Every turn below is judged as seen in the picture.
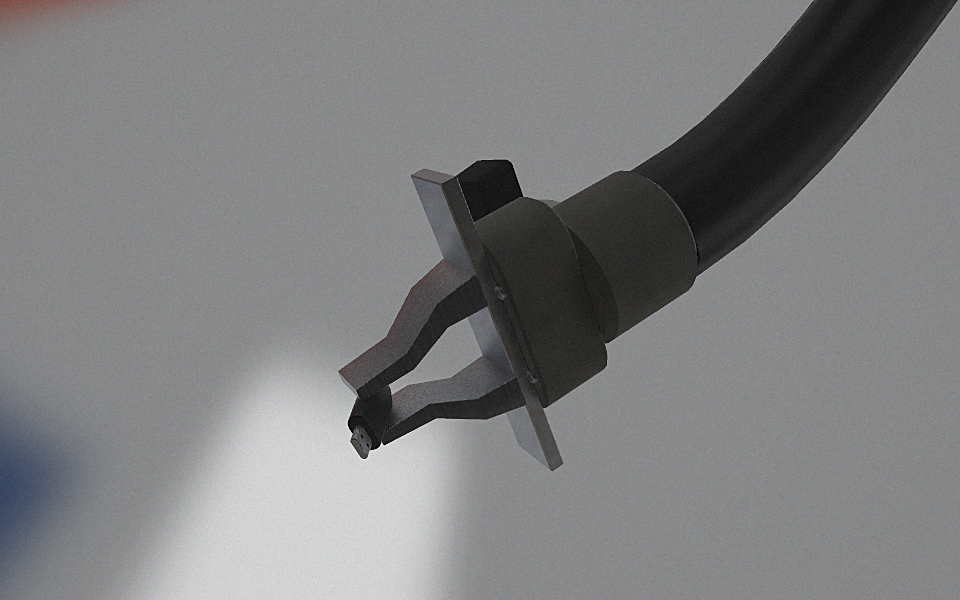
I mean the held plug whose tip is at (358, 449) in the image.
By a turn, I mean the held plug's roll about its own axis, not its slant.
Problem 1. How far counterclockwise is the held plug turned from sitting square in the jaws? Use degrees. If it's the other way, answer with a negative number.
6
